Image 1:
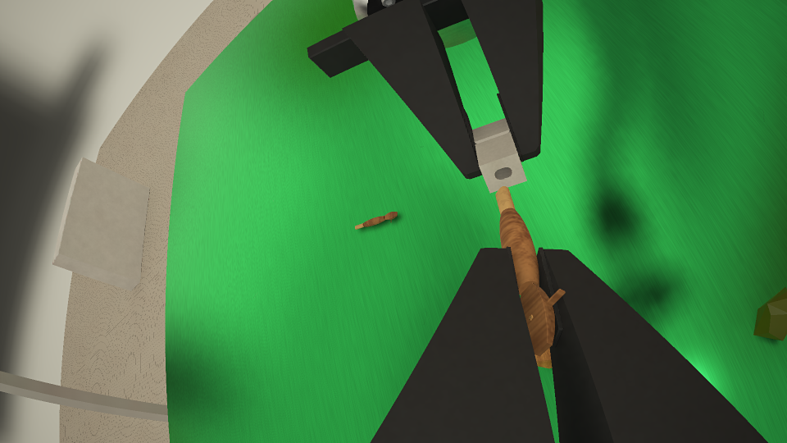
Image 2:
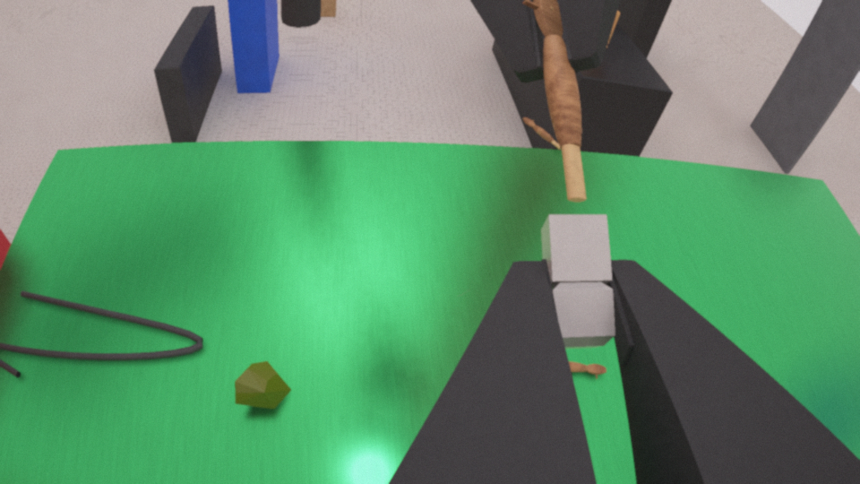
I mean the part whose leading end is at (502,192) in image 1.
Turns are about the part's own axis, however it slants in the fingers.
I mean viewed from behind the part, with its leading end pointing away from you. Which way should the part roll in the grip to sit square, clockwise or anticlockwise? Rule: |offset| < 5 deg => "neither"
anticlockwise
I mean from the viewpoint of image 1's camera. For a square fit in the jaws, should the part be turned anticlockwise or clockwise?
anticlockwise
